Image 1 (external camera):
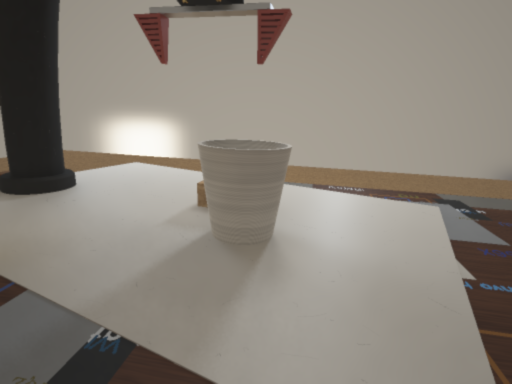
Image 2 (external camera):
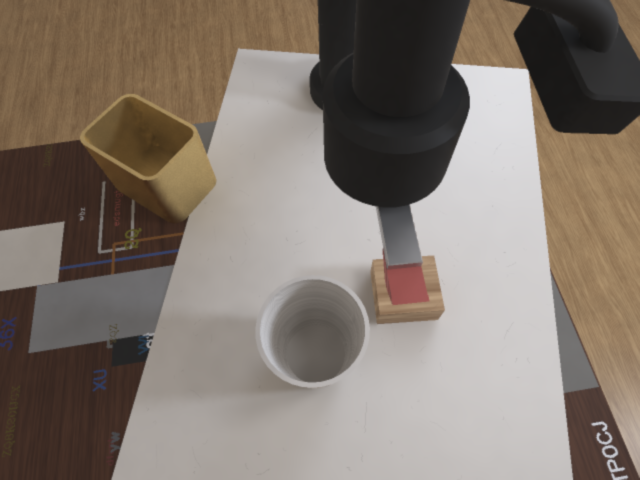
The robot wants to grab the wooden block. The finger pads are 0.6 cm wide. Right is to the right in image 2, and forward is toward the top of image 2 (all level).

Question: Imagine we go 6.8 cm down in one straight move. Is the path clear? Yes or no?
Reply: Yes
